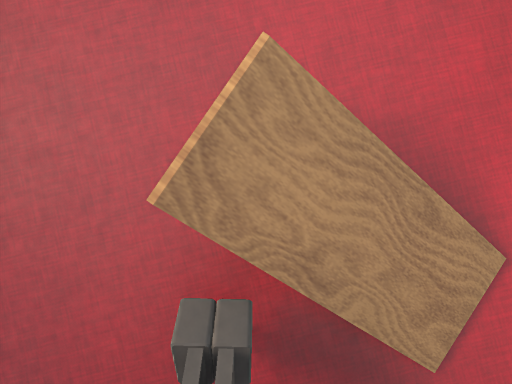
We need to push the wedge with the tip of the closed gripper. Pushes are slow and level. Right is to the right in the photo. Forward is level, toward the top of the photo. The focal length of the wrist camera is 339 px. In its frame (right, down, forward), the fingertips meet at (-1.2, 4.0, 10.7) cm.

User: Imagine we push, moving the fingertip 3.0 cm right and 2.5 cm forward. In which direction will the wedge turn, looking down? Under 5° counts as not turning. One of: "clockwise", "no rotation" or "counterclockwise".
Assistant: counterclockwise
